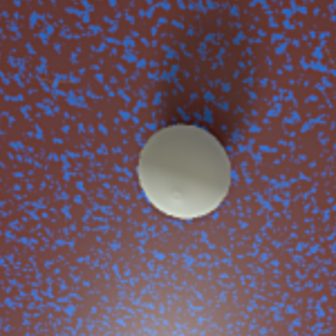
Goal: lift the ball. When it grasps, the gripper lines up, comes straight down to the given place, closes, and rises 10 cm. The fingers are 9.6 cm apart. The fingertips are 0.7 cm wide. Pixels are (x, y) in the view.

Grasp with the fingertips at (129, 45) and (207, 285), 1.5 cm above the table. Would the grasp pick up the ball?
Yes
